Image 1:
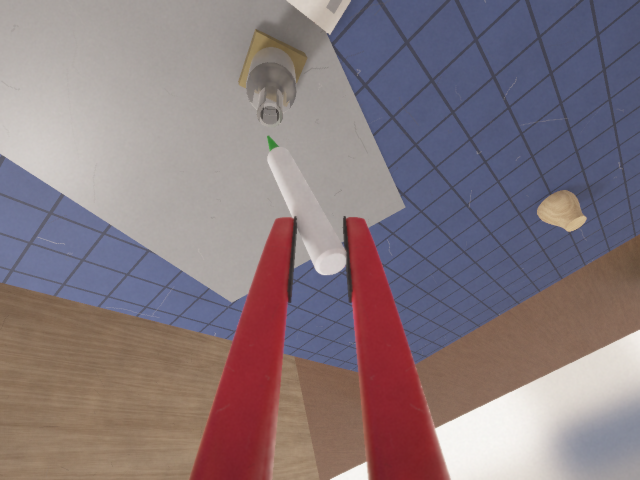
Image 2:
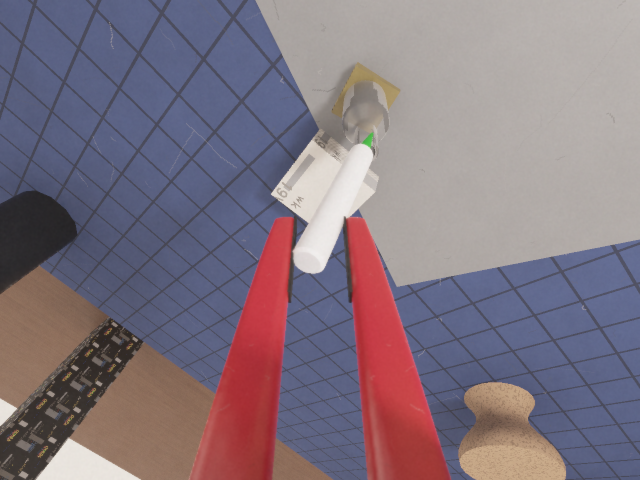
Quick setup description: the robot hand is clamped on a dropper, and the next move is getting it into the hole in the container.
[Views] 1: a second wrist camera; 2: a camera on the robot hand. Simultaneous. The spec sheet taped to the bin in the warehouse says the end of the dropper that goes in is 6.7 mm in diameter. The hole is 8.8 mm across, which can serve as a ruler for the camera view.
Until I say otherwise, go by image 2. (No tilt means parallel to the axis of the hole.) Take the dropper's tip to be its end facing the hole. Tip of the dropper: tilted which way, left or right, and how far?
13° to the right
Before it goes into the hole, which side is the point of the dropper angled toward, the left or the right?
It's angled toward the right.
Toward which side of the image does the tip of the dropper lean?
Right
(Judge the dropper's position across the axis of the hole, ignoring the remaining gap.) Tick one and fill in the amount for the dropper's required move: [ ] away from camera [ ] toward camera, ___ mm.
Away from camera, 10 mm
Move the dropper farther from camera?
Yes
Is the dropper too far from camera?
No
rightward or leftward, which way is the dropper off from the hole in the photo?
rightward
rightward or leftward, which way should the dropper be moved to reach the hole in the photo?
leftward
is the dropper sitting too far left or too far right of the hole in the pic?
too far right
